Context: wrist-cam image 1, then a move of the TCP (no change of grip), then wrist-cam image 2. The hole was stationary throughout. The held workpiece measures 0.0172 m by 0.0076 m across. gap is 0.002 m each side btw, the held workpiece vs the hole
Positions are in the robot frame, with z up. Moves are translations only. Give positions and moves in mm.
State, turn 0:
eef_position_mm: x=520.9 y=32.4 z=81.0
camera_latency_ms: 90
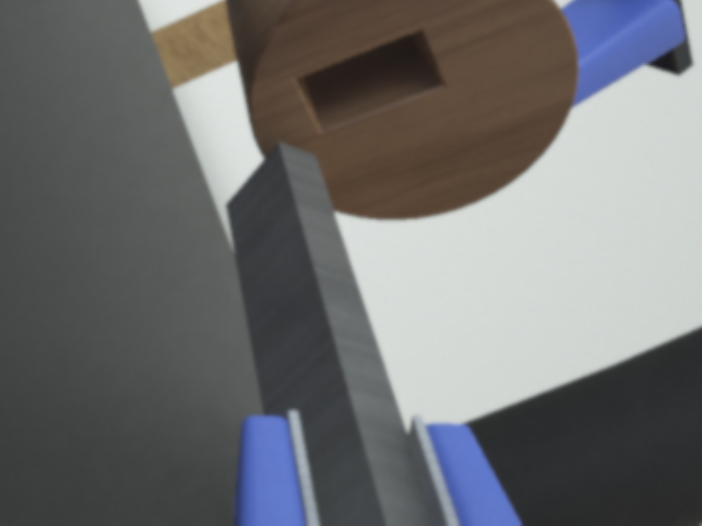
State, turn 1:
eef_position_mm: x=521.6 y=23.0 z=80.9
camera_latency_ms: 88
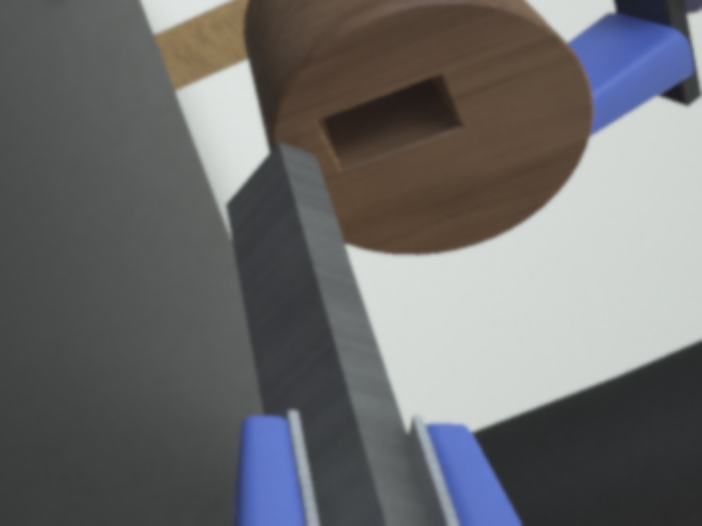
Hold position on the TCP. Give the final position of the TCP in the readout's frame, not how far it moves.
x=521.6 y=23.0 z=80.9
